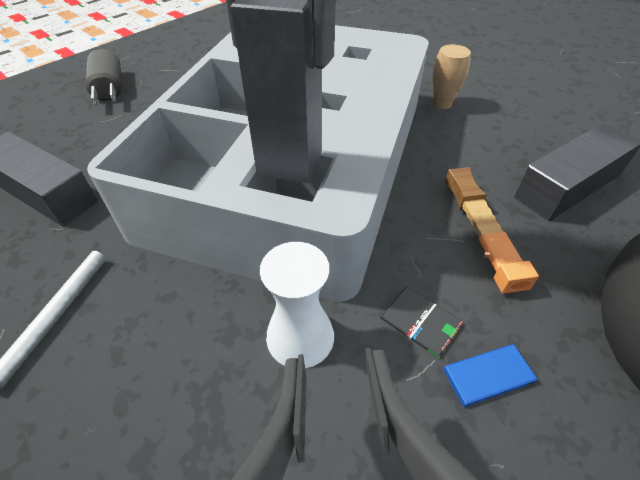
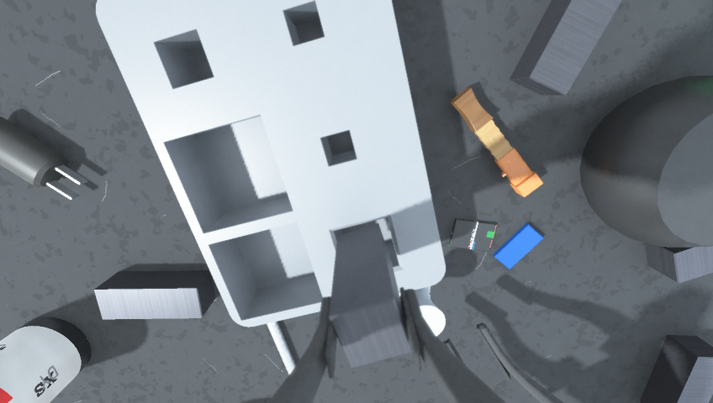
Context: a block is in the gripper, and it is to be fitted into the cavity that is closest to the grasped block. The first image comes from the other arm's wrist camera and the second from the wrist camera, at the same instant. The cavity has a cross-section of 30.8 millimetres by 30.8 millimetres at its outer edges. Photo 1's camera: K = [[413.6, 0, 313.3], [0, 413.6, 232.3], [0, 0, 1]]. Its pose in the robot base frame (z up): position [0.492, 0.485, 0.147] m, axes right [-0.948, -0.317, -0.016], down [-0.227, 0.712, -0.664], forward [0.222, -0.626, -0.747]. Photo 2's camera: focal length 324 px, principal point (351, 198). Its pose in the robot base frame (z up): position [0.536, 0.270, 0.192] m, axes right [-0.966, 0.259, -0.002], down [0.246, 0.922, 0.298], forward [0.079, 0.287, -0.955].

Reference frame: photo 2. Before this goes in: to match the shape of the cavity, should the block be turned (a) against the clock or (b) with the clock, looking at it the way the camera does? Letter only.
b

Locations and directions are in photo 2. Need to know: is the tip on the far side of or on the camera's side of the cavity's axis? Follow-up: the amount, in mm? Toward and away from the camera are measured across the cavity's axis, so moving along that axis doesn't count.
Camera's side, 2 mm

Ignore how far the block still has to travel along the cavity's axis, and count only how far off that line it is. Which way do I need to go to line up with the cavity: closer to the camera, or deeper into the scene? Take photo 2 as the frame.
Deeper into the scene.

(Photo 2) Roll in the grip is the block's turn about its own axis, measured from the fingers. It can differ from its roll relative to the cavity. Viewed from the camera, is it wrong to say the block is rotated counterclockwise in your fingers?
No

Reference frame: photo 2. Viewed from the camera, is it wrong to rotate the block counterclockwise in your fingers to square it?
Yes

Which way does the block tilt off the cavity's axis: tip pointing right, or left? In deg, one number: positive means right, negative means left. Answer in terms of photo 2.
0.0

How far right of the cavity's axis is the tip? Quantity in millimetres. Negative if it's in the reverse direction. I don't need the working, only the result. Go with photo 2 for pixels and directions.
-1
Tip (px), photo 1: (290, 163)
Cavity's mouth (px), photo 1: (290, 168)
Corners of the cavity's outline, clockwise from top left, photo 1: (272, 142), (333, 154), (312, 198), (245, 183)
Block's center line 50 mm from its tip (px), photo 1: (282, 53)
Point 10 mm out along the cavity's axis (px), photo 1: (289, 150)
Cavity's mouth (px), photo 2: (367, 250)
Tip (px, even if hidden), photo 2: (364, 247)
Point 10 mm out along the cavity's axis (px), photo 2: (368, 258)
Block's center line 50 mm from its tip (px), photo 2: (369, 302)
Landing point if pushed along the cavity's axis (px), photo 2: (364, 246)
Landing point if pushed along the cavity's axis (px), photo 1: (290, 165)
